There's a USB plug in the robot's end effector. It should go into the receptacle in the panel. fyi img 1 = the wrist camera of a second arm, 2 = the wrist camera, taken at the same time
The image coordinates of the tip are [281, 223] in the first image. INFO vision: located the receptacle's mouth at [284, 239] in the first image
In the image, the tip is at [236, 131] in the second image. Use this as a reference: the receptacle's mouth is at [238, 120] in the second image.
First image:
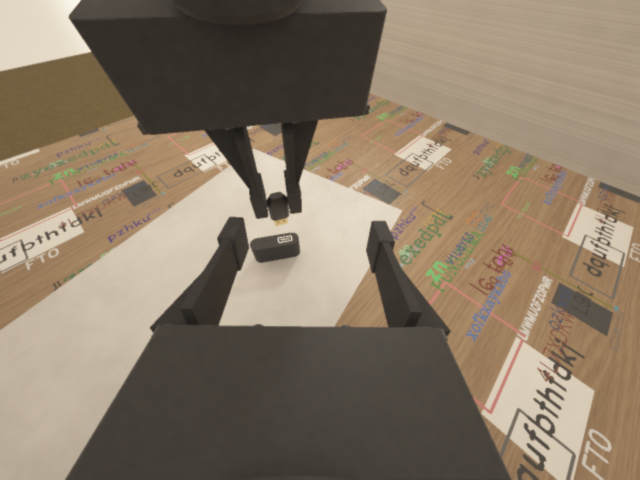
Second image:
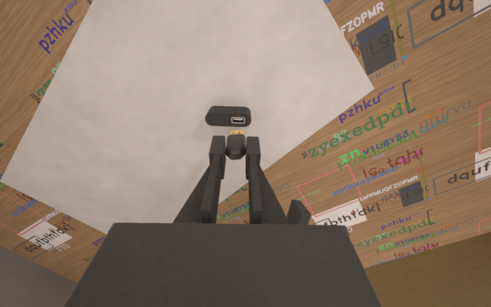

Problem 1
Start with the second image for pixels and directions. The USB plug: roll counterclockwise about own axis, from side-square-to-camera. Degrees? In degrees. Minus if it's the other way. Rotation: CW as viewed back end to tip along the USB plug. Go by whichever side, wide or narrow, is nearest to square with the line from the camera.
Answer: 9
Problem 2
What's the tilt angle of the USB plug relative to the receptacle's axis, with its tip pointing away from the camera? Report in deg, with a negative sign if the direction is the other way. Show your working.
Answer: If it were straight, the USB plug would be seen about 24° from end-on
It's seen about 31° from end-on
Its back end leans 31 - 24 = 7° away from the camera, so its tip points towards the camera
Answer: -7
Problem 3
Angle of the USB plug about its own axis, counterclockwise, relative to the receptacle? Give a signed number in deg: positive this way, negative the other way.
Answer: 7
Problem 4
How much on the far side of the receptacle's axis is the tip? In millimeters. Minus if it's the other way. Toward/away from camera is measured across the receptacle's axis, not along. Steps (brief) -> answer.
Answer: The second image: tip at [236, 131], receptacle at [238, 120]
The first image: tip at [281, 223], receptacle at [284, 239]
Let g be the gap along the axis, d the offset away from the second image's camera, and s the offset to the right in the second image
s ≈ -0.3 mm
In the second image it looks 11.1 mm out along the axis: 0.35 g + 0.94 d = 11.1
In the first image it looks 15.4 mm out along the axis: 0.6 g - 0.79 d - 0.09 s = 15.4
Solving: g = 27.6 mm, d = 1.5 mm
Answer: 1.5
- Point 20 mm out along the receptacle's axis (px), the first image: [282, 226]
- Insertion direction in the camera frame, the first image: [0.00, 0.59, 0.81]
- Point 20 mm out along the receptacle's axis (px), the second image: [237, 127]
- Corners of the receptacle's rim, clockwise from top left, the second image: [232, 117], [243, 118], [243, 122], [232, 122]
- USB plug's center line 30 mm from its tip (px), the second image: [235, 150]
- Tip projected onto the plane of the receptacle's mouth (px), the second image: [237, 121]
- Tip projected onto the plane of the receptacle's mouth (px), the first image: [284, 240]
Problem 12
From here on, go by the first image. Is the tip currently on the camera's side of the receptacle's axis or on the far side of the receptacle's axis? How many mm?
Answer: Camera's side, 1.5 mm
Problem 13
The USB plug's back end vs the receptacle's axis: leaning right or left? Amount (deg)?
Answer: Right, 1 deg
